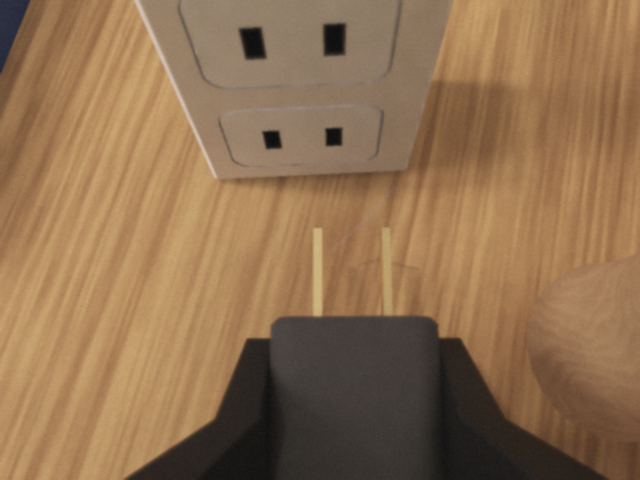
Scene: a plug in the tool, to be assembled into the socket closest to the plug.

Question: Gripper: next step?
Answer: Swing the plug's back end 2° right and 5° toward the camera, pivoting on its tip. Move the plug 8.6 mm left and 2.6 mm away from the camera. Then slide it straight in.

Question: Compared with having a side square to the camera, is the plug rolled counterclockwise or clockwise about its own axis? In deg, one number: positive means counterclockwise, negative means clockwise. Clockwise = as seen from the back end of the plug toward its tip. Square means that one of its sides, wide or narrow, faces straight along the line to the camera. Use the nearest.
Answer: -2

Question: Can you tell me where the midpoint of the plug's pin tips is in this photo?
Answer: (351, 229)

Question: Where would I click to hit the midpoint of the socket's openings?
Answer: (303, 138)

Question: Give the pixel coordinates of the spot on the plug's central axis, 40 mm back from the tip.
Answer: (354, 450)

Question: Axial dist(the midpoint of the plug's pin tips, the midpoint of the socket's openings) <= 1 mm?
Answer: No

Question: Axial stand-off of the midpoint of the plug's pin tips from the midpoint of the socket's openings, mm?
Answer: 21.2 mm

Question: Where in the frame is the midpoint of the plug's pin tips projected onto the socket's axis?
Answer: (306, 236)

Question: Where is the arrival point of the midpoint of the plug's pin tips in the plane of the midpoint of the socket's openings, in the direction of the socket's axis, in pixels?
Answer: (345, 130)
